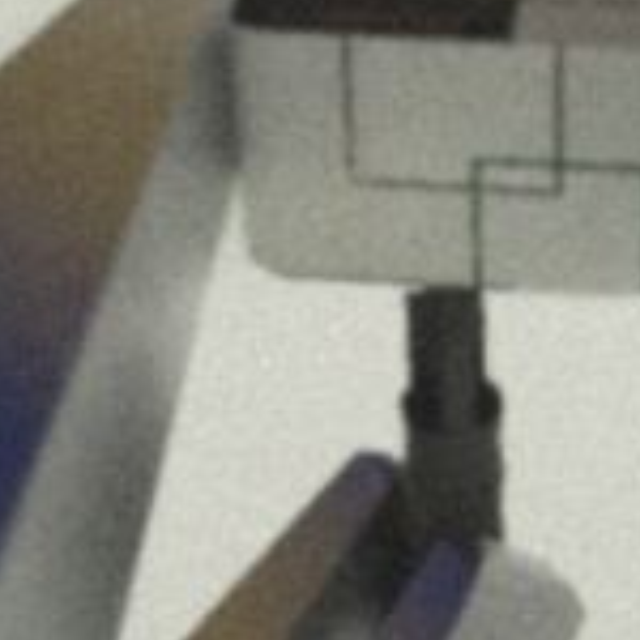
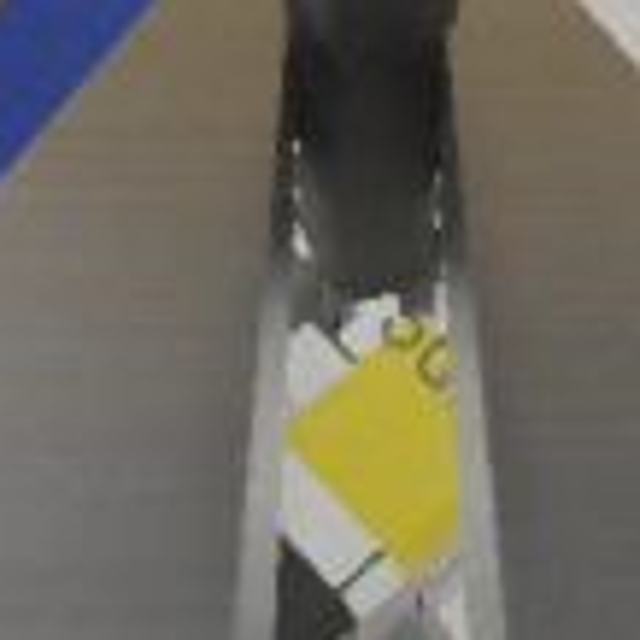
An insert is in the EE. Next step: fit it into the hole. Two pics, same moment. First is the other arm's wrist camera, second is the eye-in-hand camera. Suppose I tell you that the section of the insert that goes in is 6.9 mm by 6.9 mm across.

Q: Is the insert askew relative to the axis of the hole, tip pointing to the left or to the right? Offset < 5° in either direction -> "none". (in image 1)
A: none
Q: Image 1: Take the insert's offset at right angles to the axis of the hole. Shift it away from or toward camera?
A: Toward
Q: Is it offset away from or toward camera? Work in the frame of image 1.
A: Away
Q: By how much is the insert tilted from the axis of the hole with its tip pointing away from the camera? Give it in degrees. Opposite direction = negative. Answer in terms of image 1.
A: 0
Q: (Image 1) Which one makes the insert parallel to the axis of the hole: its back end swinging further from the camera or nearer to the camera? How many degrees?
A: 0°
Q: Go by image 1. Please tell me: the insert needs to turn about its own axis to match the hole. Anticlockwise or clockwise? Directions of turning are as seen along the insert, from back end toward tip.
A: Anticlockwise
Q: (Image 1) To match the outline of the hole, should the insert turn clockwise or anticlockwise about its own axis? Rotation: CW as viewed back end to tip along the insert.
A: Anticlockwise
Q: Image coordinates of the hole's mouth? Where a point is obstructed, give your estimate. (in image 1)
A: (520, 170)
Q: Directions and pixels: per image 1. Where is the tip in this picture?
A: (449, 308)
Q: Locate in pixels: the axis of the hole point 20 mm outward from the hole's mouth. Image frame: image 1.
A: (521, 365)
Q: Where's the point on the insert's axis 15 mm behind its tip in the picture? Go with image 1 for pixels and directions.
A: (453, 444)
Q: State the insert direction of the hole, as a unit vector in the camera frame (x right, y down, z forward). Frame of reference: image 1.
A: [-0.02, -0.91, -0.41]
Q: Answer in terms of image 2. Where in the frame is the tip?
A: (367, 281)
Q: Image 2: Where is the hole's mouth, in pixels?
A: (283, 311)
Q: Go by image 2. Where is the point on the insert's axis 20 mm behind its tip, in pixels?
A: (366, 168)
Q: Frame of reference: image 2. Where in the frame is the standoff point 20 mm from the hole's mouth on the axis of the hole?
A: (273, 211)
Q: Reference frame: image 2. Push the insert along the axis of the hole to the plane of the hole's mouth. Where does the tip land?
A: (367, 357)
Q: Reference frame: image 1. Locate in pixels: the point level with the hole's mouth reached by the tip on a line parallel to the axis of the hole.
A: (445, 152)
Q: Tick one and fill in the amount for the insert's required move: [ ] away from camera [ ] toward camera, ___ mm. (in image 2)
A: Away from camera, 3.7 mm
